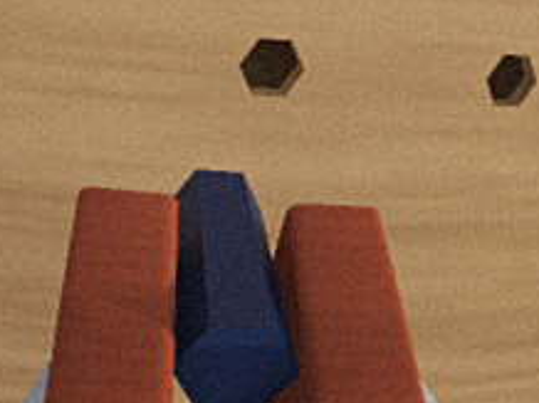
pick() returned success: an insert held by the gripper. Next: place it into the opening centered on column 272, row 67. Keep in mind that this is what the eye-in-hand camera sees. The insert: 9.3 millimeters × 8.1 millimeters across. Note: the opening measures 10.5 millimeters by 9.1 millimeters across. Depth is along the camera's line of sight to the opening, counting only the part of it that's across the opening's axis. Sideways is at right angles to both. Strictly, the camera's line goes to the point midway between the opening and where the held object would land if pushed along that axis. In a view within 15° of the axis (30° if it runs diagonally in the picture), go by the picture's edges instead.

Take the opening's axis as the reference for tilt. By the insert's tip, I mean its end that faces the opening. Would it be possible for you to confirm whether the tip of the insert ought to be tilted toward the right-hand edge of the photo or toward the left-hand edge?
It ought to be tilted toward the left-hand edge.
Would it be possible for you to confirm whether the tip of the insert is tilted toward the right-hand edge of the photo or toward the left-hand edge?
It is tilted toward the right-hand edge.
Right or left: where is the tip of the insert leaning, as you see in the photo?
right
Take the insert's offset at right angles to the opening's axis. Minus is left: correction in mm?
13.8 mm
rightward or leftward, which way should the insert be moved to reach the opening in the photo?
rightward
